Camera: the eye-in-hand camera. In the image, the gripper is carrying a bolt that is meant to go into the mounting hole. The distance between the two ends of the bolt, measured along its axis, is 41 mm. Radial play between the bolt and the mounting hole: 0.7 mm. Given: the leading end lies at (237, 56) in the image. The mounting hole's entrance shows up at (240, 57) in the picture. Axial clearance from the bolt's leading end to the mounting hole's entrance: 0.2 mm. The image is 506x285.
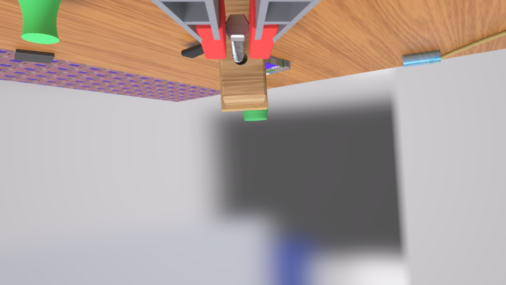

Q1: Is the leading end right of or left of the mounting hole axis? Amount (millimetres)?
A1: Left, 1 mm
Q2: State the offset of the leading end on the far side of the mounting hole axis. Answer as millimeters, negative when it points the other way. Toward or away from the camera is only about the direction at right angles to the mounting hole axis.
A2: 0
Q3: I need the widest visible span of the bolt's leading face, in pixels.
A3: 11 px
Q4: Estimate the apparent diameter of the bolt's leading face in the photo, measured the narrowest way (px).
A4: 11 px
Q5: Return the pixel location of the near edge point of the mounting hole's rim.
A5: (240, 64)
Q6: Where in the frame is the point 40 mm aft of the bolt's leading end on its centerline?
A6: (237, 25)
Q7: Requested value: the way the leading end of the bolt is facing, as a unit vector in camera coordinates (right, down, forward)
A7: [-0.04, 0.06, 1.00]
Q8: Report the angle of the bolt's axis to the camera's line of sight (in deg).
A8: 17°
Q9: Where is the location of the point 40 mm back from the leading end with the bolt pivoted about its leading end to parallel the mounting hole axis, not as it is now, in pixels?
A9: (235, 29)
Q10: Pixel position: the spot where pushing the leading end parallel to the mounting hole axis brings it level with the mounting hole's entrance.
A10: (237, 57)
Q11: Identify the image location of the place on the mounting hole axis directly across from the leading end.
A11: (240, 57)
